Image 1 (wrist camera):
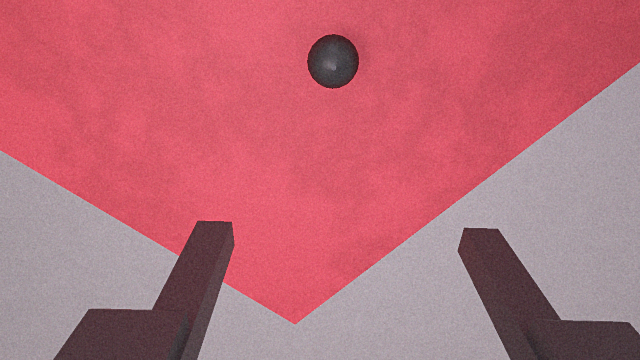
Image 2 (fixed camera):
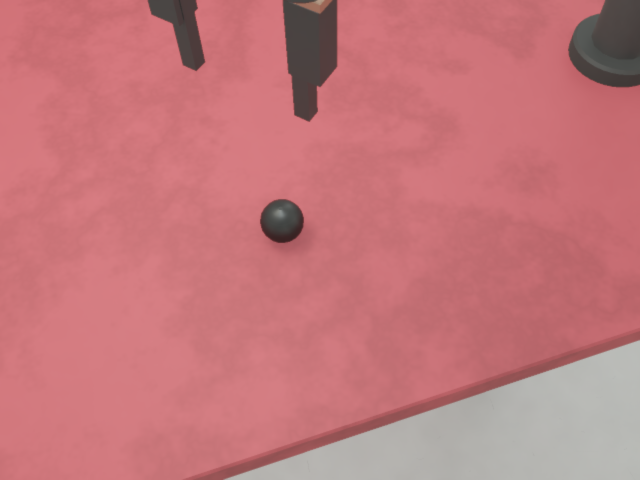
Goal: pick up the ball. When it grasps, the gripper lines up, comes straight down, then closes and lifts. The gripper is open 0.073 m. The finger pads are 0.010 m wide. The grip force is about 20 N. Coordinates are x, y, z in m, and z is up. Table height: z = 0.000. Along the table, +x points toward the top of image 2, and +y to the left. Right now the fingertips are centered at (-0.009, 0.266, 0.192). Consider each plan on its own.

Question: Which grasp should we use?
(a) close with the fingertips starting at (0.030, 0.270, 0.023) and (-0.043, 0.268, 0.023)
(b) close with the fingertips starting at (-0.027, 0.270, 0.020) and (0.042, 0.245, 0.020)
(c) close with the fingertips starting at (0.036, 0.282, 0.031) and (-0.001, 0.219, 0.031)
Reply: (b)
